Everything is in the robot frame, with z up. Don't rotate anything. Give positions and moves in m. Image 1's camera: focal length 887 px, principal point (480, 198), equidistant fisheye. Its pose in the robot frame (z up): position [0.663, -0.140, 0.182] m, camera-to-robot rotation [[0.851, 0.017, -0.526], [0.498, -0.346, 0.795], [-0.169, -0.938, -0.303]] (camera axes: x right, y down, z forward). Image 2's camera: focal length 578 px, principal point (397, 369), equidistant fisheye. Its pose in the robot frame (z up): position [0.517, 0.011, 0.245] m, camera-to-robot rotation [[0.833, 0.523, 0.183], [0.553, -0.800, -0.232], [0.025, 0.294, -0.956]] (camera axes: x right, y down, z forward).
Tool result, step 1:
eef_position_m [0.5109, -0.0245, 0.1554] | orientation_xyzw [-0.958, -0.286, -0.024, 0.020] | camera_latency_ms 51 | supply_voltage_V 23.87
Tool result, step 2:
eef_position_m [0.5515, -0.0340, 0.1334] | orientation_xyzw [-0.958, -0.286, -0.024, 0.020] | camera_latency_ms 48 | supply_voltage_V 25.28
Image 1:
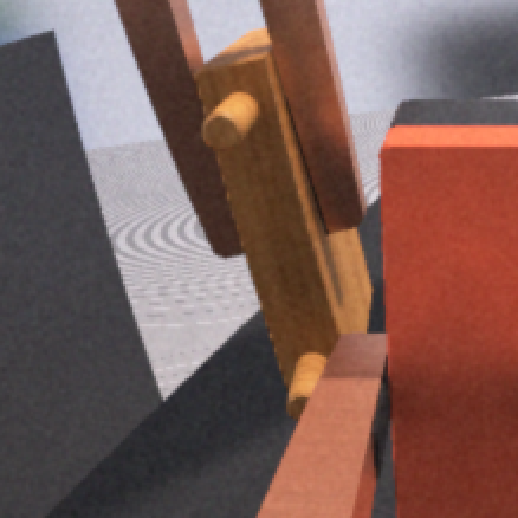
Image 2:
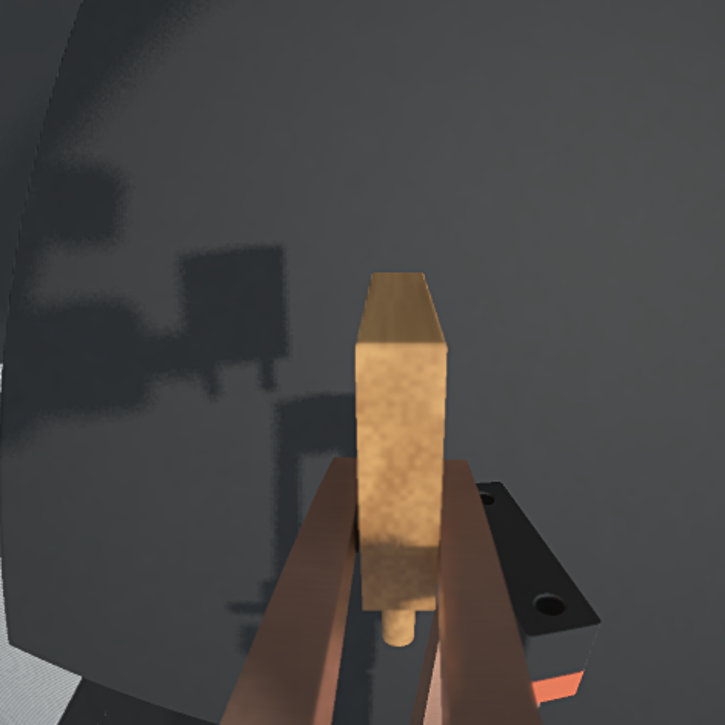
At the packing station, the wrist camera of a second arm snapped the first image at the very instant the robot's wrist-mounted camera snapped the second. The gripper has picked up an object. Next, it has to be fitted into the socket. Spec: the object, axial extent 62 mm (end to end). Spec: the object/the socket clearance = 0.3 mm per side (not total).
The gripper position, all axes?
[0.5515, -0.0340, 0.1334]
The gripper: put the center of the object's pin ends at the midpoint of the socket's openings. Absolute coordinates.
[0.5771, -0.0196, 0.1235]
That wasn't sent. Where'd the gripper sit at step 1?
[0.5109, -0.0245, 0.1554]
